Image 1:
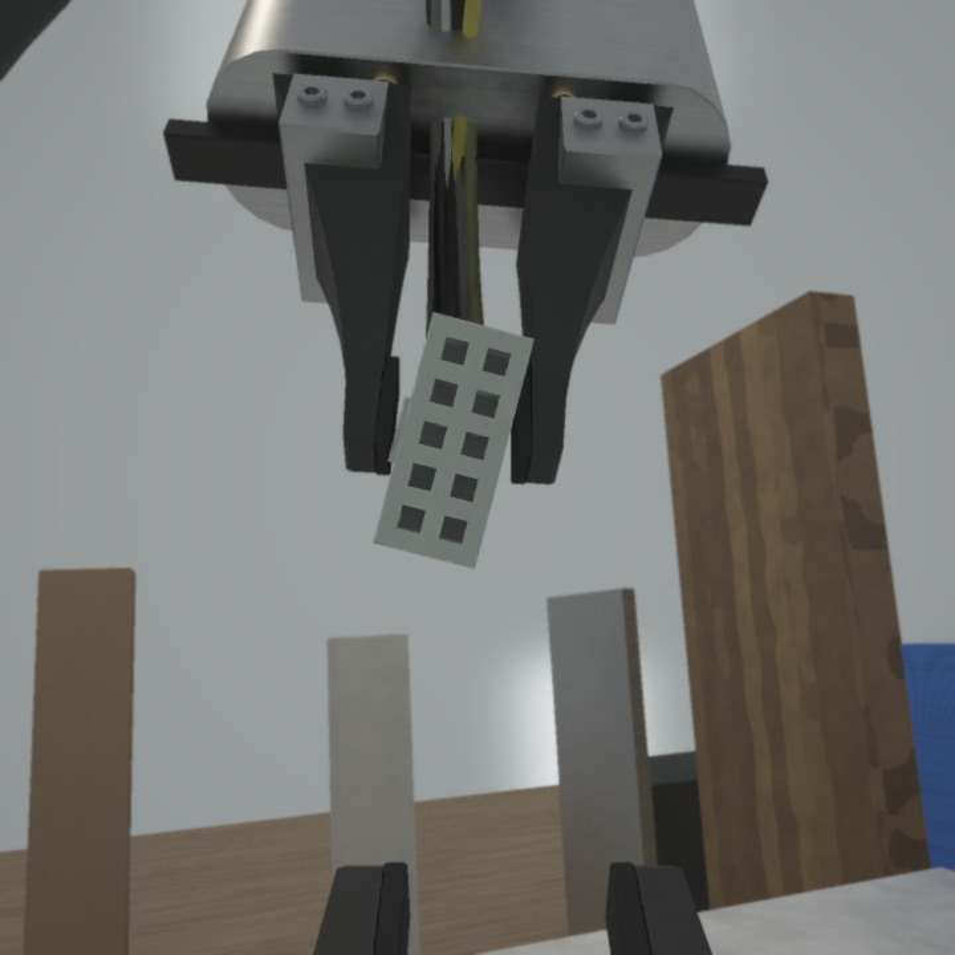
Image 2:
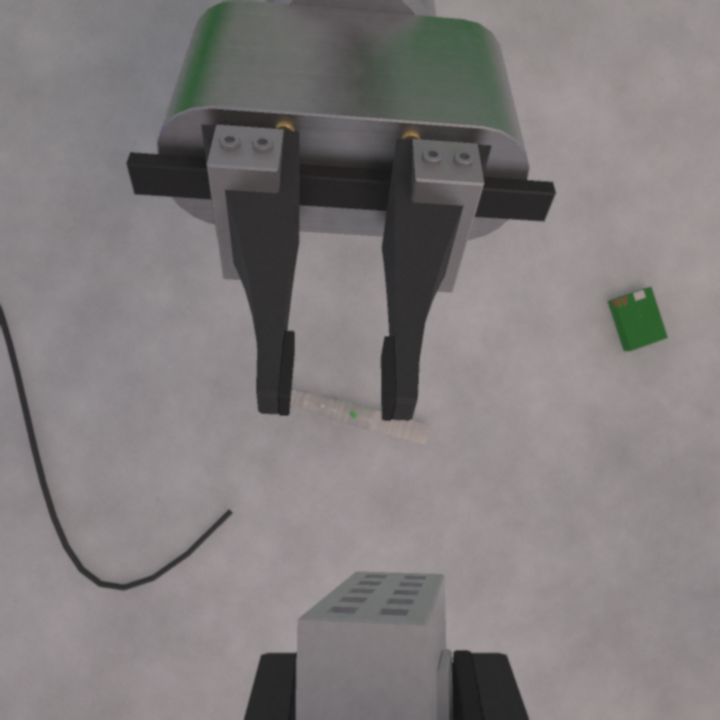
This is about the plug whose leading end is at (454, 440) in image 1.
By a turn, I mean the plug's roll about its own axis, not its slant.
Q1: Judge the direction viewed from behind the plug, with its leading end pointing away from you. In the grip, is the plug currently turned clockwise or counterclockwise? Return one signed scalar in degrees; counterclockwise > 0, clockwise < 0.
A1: 10.8

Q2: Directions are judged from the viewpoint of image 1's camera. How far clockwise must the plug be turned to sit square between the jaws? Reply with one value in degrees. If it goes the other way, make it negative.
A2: -10.8

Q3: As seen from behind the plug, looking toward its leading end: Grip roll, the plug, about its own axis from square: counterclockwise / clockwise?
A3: Counterclockwise
